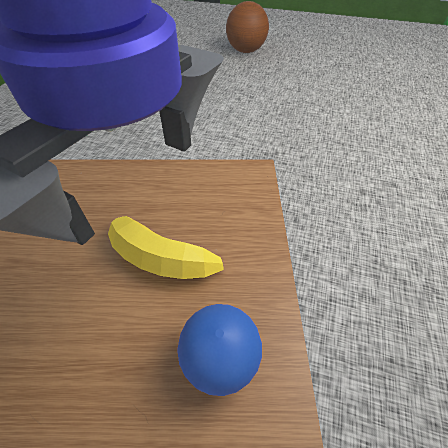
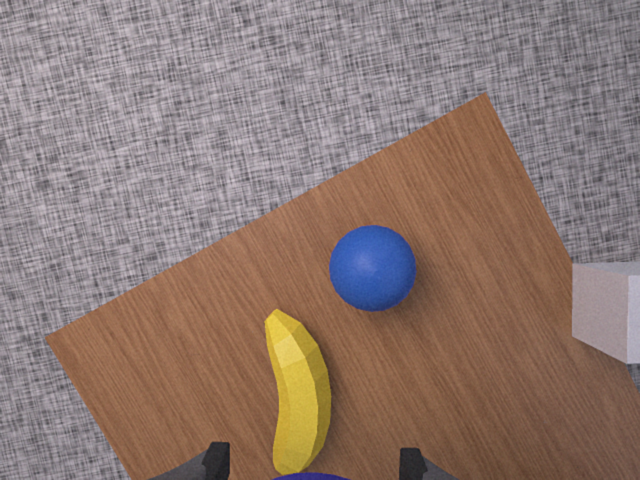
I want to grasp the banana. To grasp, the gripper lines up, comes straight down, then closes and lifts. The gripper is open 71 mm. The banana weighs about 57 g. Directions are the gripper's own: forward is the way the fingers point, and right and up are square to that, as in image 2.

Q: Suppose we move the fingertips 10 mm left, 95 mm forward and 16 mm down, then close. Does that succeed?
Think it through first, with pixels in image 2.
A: Open fingertips: (246, 393) and (354, 396)
Their height above the table: 9 mm
Way in: clear.
The fingers overlap it by 20 mm from their tips.
Width at the pads: 33 mm
Once gripped, the pads press on it about 5° from head-on.
Weight: about 57 g
Center of mass: (298, 396), 4 mm horizontally from the middle of where it's gripped
The pads can hold that.
Answer: Yes.
